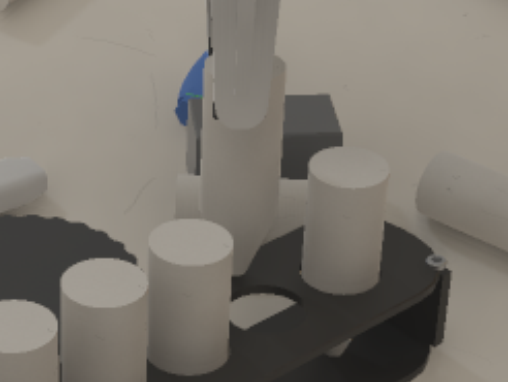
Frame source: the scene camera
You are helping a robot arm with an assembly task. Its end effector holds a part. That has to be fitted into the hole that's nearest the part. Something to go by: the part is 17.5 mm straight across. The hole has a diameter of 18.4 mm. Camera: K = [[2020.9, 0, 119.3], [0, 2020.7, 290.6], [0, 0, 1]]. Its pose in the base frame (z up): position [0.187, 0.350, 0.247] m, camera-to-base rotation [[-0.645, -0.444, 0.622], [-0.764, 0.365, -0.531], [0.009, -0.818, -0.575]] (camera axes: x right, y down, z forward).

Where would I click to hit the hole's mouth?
[265, 309]
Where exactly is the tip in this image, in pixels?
[236, 270]
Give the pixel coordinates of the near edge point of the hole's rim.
[264, 333]
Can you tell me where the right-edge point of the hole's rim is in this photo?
[307, 311]
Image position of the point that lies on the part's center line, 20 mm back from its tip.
[239, 191]
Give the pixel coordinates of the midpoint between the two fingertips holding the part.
[235, 97]
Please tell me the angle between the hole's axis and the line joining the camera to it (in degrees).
55
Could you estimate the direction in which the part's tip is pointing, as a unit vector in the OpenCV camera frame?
[-0.01, 0.87, 0.49]
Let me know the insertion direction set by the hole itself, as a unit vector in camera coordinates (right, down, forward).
[-0.01, 0.82, 0.57]
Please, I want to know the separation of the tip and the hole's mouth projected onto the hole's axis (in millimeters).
1.0
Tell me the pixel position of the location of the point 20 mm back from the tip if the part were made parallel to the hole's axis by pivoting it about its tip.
[239, 195]
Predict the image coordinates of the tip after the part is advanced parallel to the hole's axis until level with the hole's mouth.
[235, 274]
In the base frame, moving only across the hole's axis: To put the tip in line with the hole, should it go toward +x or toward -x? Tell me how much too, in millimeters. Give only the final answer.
14.0 mm -x
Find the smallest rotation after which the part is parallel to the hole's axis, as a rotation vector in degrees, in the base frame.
[-4, -4, 0]
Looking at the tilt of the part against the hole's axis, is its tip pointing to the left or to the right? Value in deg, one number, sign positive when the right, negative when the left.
0
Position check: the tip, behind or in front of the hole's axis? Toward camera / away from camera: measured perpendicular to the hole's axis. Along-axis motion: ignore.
behind
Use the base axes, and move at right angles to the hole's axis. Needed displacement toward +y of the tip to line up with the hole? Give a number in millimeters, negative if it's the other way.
4.0
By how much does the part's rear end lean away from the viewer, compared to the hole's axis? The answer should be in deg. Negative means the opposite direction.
5
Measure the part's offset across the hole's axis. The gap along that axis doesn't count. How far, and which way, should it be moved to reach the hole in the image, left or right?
7.0 mm right
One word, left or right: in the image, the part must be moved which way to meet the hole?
right
